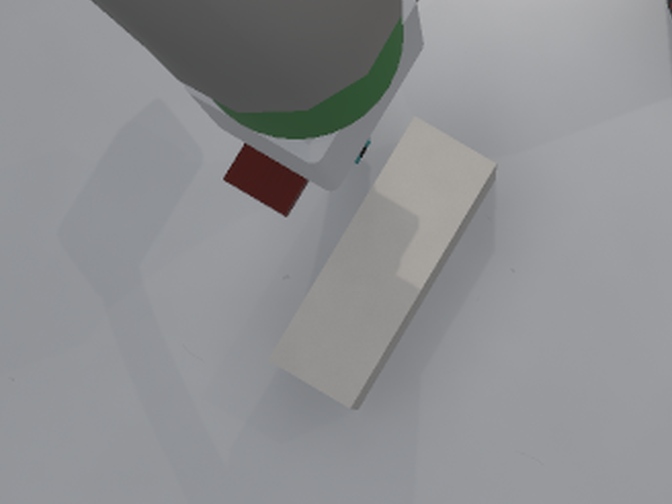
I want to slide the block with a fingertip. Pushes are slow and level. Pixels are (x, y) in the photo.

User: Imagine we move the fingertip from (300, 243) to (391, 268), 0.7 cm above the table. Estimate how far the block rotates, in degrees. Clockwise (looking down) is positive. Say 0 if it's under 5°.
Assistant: 0
